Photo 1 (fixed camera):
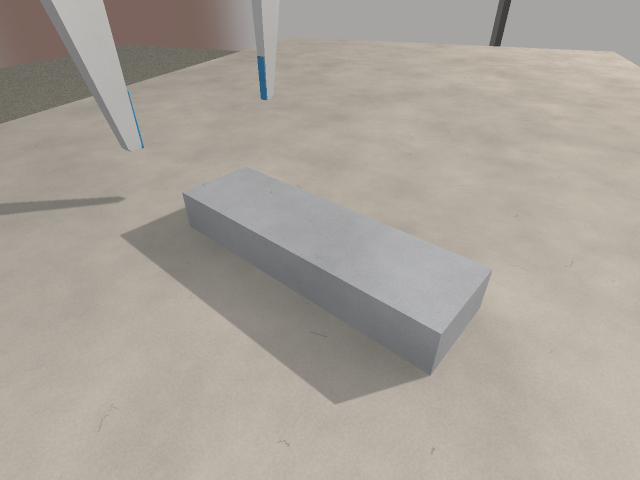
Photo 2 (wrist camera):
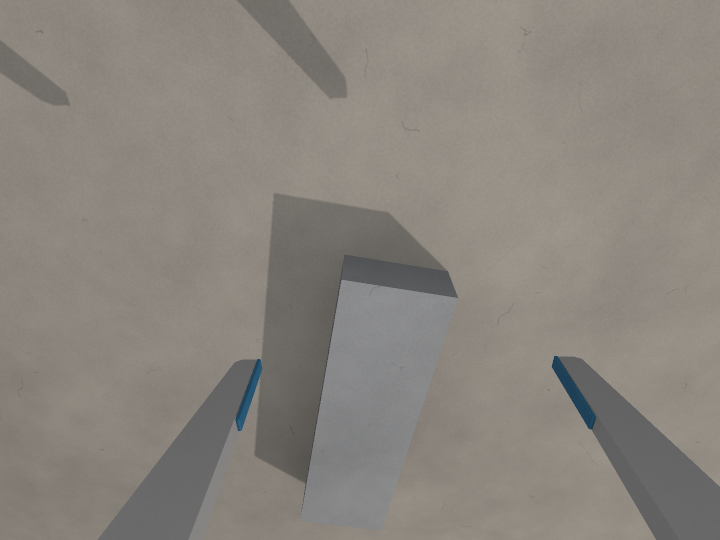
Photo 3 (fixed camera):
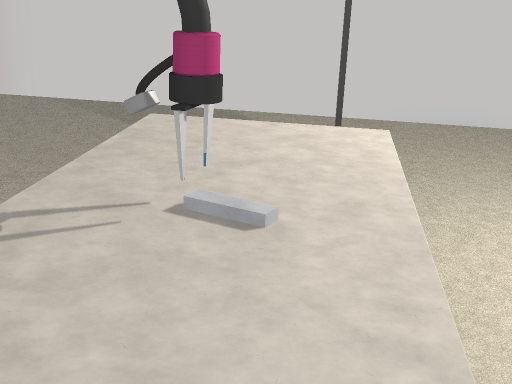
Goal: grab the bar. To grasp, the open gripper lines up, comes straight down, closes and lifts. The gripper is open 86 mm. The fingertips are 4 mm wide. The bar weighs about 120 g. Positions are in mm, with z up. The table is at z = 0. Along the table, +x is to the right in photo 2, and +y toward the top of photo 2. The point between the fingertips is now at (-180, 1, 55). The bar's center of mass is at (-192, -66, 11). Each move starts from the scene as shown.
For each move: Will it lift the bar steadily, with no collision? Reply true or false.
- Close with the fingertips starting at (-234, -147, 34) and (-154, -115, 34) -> false
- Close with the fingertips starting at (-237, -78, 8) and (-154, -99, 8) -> true
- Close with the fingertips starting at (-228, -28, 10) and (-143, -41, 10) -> true
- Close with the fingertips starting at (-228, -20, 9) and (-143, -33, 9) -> true
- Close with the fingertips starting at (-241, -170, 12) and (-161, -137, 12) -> false
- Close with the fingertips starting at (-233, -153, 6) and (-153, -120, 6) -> false
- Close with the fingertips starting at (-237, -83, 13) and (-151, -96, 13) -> true
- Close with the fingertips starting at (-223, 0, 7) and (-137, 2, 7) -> true
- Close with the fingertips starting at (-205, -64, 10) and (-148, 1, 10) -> false
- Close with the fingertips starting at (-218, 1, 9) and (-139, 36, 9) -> false
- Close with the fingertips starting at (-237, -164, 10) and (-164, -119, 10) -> false
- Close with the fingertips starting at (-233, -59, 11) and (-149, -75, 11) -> true
